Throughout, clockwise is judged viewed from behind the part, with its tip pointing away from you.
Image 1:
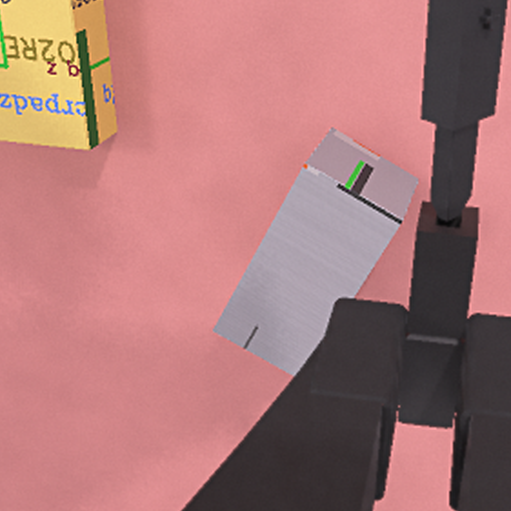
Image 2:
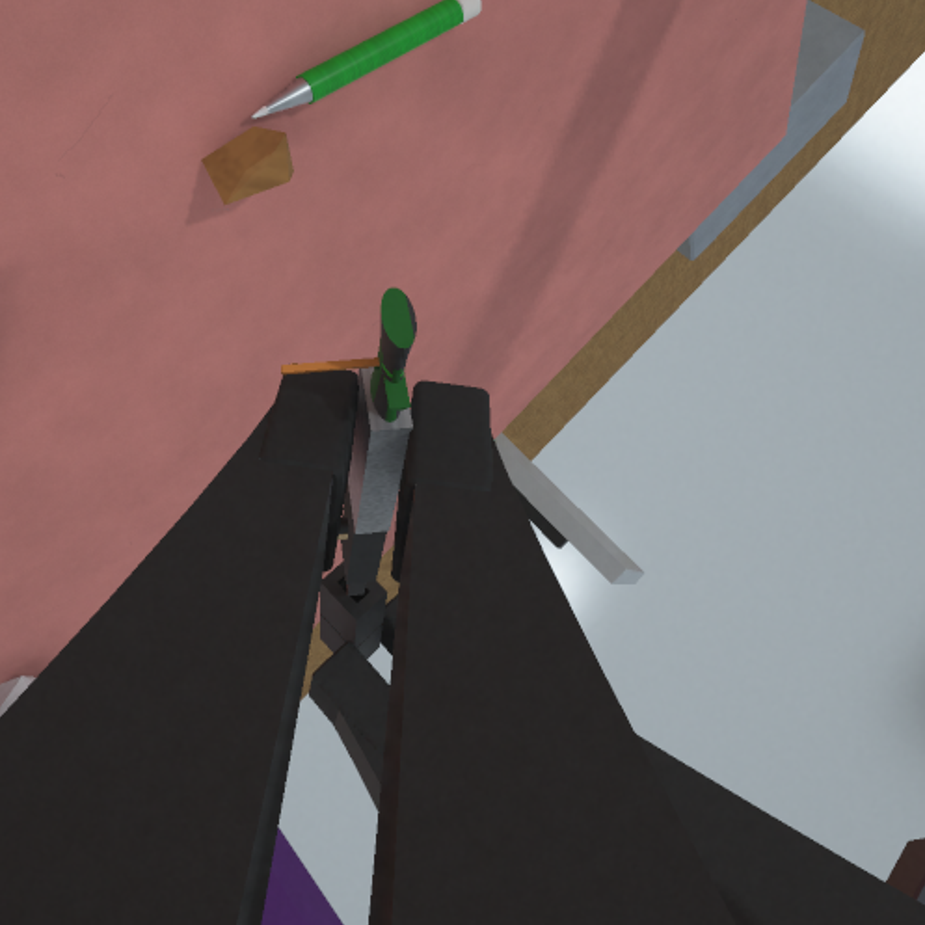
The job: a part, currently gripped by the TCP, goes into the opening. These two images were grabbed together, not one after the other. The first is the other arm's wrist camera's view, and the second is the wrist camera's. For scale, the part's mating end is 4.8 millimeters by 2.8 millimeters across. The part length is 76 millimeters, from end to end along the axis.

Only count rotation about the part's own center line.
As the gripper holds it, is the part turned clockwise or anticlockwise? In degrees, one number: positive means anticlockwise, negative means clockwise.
15
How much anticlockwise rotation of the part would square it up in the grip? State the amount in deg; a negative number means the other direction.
-15
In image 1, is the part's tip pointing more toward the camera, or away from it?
Away
